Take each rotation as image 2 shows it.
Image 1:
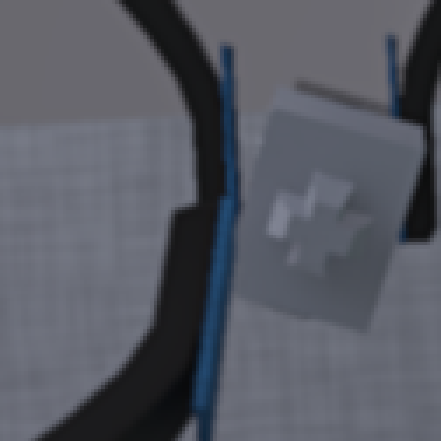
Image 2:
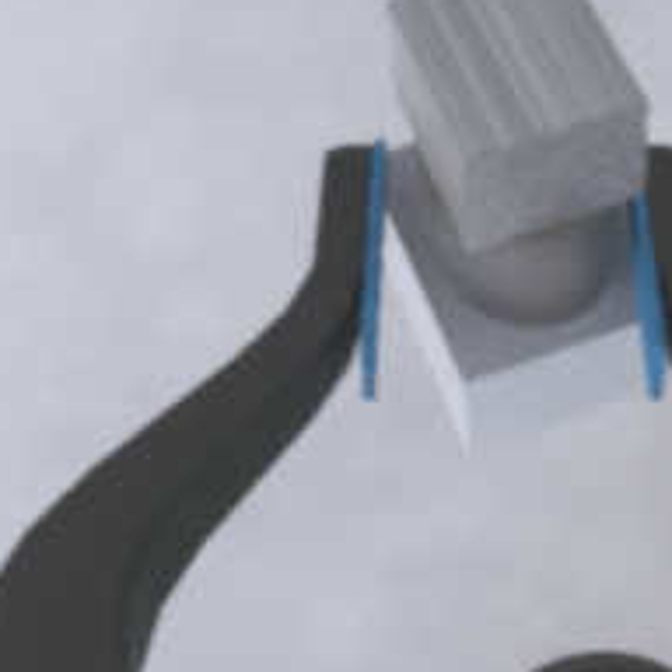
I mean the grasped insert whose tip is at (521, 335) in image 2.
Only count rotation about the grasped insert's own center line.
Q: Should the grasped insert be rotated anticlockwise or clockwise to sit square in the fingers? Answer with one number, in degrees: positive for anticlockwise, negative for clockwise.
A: -21
